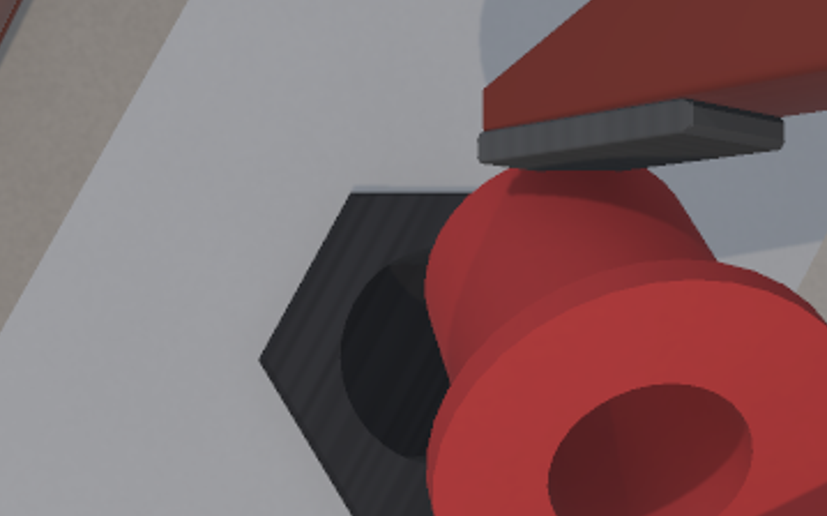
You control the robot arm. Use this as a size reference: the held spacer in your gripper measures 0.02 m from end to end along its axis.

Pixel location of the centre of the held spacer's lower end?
(559, 275)

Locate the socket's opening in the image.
(450, 356)

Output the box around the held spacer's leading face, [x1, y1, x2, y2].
[425, 152, 693, 386]

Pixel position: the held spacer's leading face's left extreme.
(426, 273)

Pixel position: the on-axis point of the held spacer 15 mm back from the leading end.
(624, 413)

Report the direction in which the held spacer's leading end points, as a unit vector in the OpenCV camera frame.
[-0.12, -0.57, 0.81]

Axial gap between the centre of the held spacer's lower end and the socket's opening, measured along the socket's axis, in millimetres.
Can't tell exactly when looking along the axis: roughly 23 to 37 mm. A look from the side would settle it.

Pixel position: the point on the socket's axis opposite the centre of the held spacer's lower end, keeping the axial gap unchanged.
(560, 346)

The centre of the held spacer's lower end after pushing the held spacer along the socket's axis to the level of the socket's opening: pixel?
(449, 302)

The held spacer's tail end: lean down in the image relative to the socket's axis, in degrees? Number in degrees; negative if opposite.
35

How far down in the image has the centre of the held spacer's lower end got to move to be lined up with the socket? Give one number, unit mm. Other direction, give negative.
4.5

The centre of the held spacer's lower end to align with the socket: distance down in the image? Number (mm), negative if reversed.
4.5
